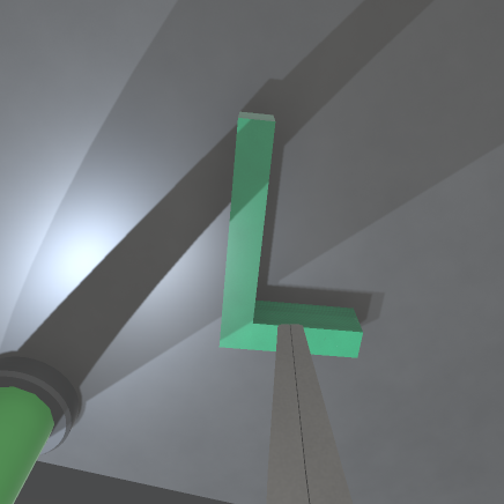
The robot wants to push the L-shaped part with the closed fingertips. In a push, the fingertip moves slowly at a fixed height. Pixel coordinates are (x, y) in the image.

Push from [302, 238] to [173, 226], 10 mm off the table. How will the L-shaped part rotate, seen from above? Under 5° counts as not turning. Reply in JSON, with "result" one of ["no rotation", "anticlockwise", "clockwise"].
{"result": "anticlockwise"}
